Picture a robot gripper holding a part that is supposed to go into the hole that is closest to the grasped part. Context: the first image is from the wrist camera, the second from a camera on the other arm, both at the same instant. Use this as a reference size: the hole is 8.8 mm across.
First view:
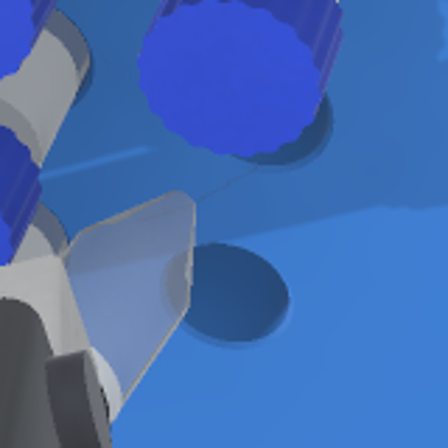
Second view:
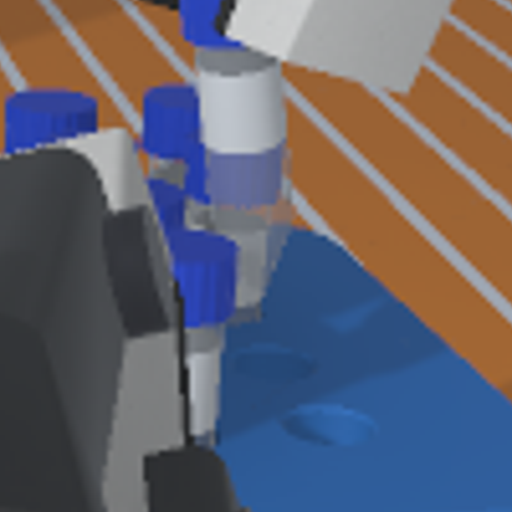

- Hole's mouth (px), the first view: (260, 113)
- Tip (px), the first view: (181, 203)
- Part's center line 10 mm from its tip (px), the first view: (109, 303)
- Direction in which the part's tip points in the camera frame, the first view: [0.50, -0.64, 0.58]
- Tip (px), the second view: (258, 283)
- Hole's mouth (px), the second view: (272, 363)
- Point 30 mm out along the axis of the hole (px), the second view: (296, 84)
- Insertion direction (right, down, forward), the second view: [-0.04, 0.93, 0.36]
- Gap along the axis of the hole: 0.009 m
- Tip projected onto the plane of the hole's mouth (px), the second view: (251, 369)
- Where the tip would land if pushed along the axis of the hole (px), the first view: (216, 118)
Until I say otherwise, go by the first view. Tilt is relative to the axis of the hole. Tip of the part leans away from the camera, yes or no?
No
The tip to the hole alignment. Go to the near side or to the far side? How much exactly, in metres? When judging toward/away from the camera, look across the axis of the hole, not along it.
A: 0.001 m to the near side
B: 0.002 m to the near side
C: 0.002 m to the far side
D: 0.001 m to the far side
B
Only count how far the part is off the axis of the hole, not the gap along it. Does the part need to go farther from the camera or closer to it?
Closer to the camera, by 2 mm.
